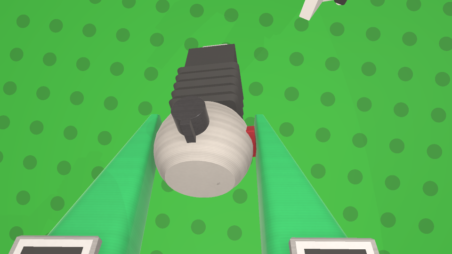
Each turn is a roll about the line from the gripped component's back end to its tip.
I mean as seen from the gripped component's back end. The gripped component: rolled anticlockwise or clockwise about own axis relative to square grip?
anticlockwise

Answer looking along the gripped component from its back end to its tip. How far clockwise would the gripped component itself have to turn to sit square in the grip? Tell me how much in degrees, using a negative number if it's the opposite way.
8
